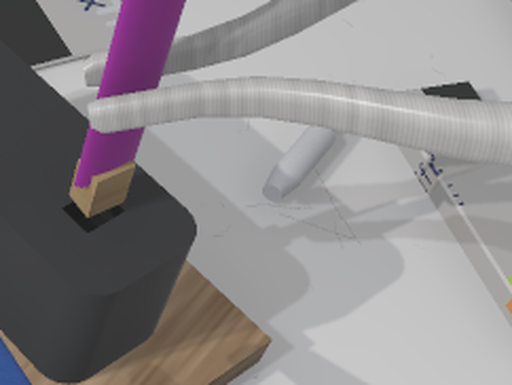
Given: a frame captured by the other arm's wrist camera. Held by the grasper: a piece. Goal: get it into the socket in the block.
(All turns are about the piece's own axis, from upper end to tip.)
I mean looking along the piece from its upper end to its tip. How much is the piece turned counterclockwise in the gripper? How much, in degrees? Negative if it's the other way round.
30
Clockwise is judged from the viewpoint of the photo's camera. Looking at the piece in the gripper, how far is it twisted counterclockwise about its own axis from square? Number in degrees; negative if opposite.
30
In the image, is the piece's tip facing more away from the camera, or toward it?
Away
